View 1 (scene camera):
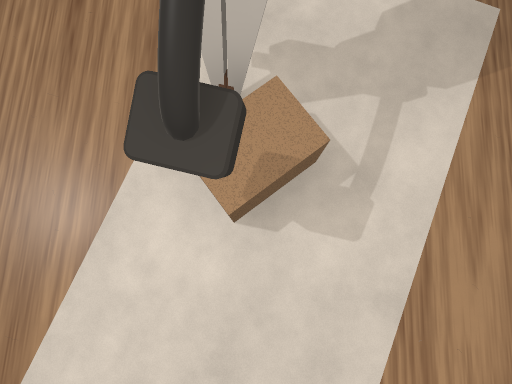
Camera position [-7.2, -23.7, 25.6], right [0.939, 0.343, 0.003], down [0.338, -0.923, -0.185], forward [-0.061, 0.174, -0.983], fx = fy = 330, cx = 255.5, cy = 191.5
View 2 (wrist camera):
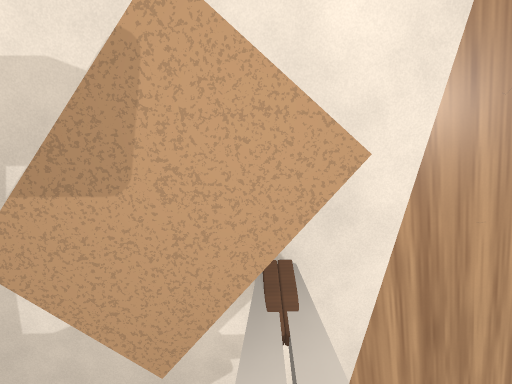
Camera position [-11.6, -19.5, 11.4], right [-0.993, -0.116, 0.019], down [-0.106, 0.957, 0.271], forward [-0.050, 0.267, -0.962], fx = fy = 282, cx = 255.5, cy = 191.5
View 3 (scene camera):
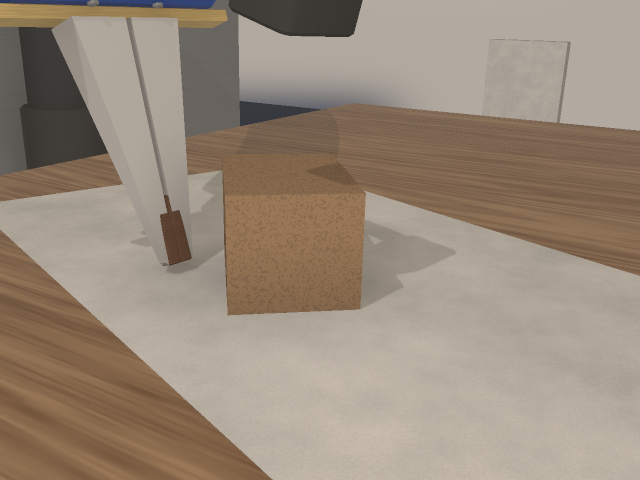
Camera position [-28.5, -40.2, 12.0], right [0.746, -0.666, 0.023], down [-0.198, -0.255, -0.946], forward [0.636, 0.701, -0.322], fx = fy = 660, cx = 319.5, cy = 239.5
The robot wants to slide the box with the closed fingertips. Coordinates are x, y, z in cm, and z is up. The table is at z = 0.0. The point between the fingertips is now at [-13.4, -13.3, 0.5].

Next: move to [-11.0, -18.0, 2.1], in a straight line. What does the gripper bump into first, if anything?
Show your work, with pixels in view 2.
Path of the gripper's tip: [276, 265] to [228, 158]
Height above the table: 0.5 cm to 2.1 cm
After 1.9 cm, a finger hits the box at [242, 233].
Answer: The box

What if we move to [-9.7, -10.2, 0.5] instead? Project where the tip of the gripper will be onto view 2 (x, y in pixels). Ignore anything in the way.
[188, 317]

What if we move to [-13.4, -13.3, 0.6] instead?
[277, 267]
